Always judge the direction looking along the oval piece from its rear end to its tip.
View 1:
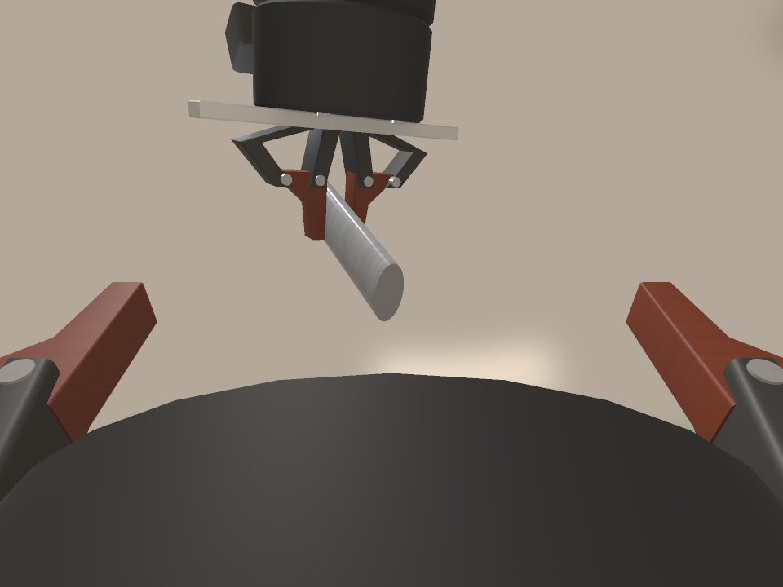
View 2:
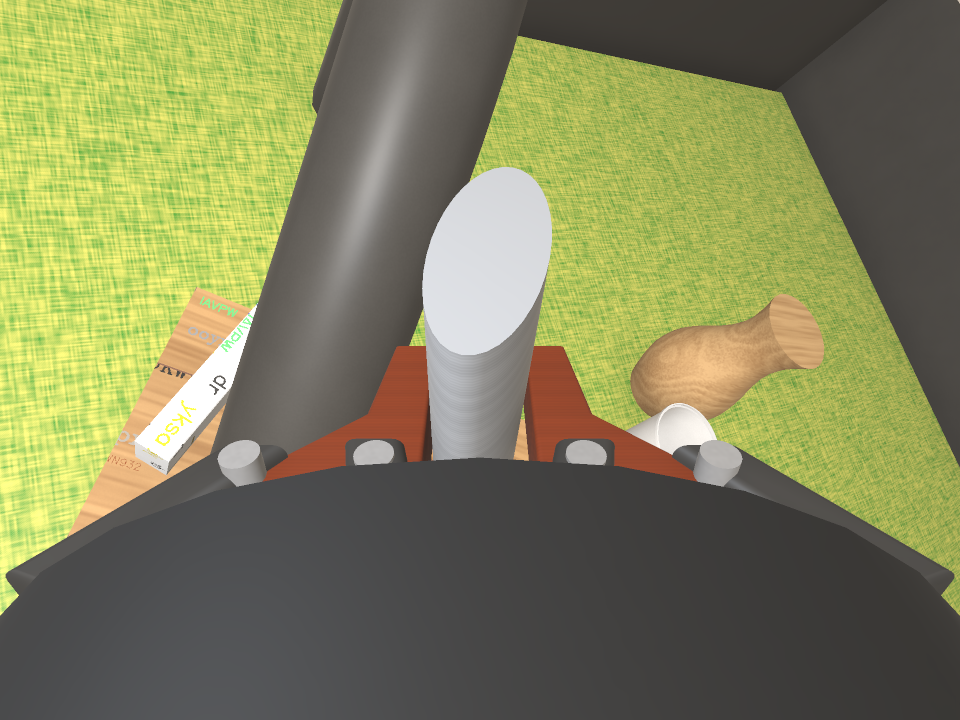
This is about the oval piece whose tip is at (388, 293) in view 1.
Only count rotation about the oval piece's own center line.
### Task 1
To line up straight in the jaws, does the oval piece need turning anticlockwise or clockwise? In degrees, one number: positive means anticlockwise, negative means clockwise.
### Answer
11
